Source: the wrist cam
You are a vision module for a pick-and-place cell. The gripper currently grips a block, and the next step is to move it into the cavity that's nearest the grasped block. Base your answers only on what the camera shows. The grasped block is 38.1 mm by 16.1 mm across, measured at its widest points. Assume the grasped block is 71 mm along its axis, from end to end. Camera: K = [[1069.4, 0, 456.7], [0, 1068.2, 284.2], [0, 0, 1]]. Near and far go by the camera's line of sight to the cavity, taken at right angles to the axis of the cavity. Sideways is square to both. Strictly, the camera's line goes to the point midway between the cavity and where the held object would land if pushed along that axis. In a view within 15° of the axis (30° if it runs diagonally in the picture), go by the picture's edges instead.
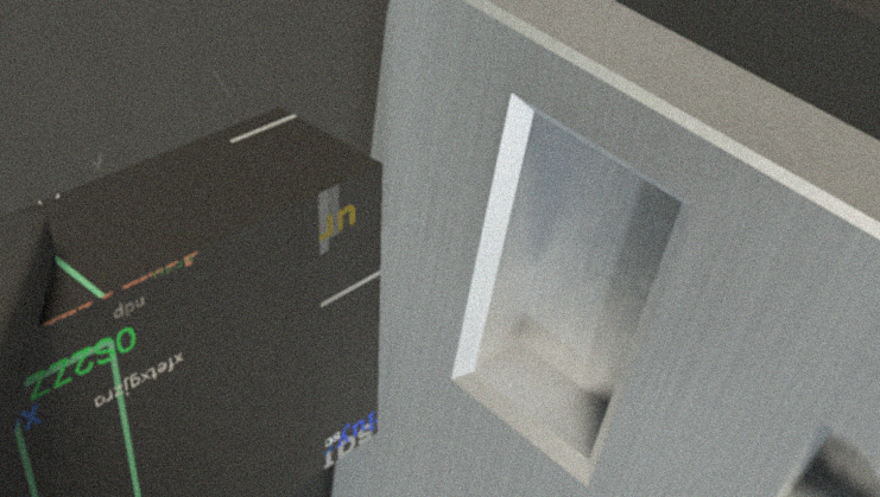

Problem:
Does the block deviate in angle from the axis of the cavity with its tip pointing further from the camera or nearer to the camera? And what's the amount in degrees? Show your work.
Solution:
If it were straight, the block would be seen about 58° from end-on
It's seen about 58° from end-on
Its back end leans 58 - 58 = 0°
Final answer: 0°
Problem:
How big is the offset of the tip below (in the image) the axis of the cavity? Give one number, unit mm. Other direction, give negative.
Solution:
-16.3
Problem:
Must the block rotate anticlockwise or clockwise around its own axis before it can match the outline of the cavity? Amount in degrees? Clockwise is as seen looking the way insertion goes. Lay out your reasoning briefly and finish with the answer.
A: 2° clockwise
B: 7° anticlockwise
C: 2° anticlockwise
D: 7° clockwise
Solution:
Across its tip, its midline runs from (335, 138) to (338, 391)
Matched to the cavity, that would run from (350, 147) to (326, 382)
So it's rolled about 7° anticlockwise
Final answer: D
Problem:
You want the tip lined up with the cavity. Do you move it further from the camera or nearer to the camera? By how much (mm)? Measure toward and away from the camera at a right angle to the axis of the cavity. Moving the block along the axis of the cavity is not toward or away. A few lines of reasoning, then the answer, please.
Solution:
Tip at (337, 276), cavity at (553, 305)
Gap along the axis ≈ 17.9 mm
Pushed straight in, it lands at (442, 218)
Its miss has a component of 48.2 px further from the camera
Scale that way ≈ 5.26 px/mm
Offset = 48.2 / 5.26 = 9.2 mm
Final answer: nearer, 9.2 mm
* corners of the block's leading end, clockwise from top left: (292, 114), (382, 164), (377, 420), (301, 364)
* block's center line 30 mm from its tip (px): (110, 399)
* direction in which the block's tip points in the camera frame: [0.68, -0.41, 0.61]
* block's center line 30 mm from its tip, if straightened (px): (112, 400)
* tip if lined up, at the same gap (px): (451, 375)
